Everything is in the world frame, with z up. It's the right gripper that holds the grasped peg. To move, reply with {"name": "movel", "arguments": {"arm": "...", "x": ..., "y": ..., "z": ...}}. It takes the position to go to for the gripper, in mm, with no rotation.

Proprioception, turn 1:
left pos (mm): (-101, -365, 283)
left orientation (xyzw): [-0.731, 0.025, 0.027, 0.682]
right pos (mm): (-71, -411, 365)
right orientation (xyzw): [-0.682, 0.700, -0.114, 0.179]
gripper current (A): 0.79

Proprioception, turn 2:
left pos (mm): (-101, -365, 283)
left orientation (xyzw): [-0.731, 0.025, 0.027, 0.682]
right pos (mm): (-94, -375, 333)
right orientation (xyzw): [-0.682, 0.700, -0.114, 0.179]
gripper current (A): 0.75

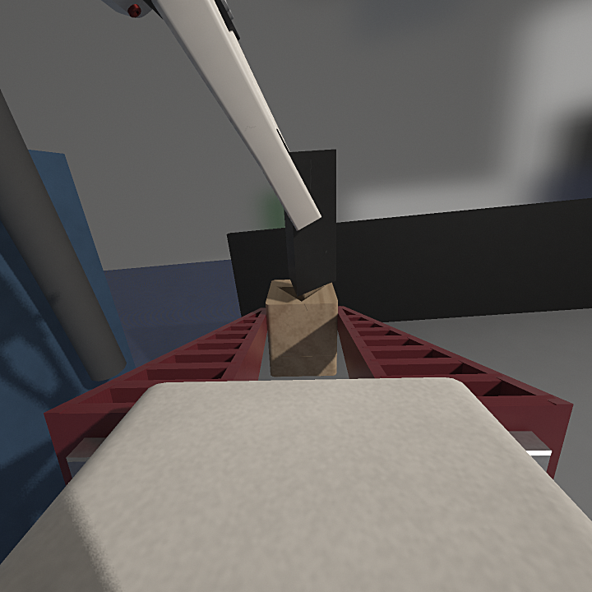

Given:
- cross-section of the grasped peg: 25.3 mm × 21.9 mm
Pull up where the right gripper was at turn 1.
(-71, -411, 365)
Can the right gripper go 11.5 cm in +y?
{"name": "movel", "arguments": {"arm": "right", "x": -94, "y": -260, "z": 333}}
